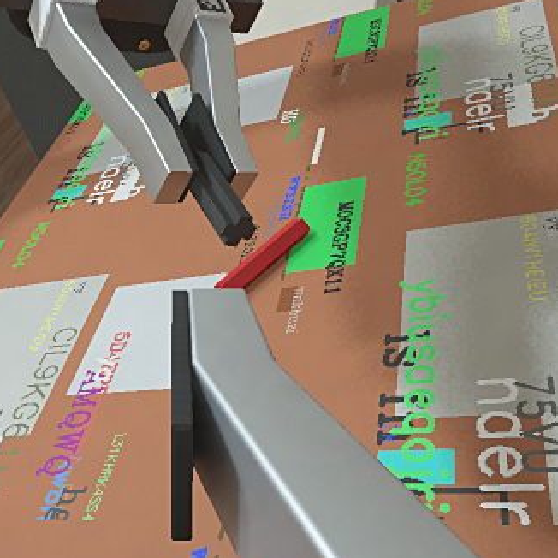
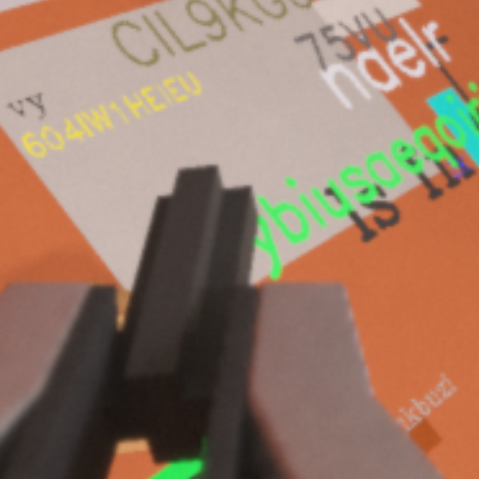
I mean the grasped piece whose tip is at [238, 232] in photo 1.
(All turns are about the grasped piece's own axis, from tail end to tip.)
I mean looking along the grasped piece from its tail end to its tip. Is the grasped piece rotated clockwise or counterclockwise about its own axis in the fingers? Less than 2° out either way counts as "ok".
counterclockwise
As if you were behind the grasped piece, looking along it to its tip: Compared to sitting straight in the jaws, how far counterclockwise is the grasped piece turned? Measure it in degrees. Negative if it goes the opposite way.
8.9
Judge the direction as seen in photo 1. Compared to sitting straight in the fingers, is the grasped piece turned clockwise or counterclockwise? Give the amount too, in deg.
8.9° clockwise
